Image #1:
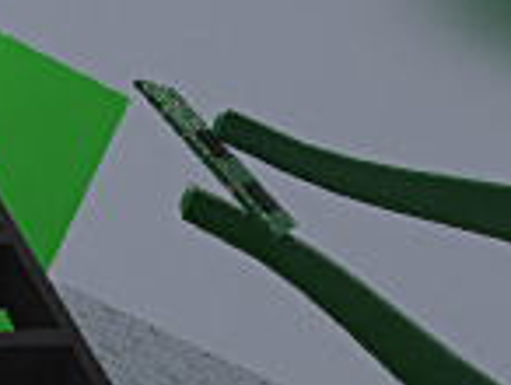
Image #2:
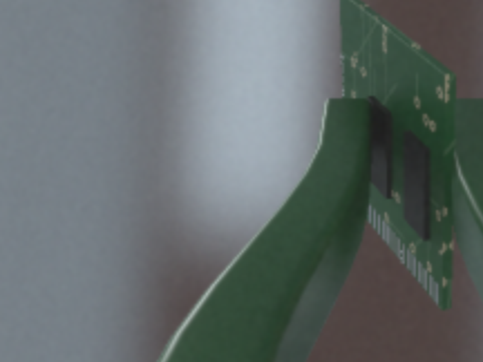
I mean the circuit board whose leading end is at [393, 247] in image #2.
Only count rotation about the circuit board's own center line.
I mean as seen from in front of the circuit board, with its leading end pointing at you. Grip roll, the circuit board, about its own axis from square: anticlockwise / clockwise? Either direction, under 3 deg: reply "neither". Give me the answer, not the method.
clockwise
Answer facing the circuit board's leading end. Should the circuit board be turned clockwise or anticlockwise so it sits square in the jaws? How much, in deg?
anticlockwise, 24 deg
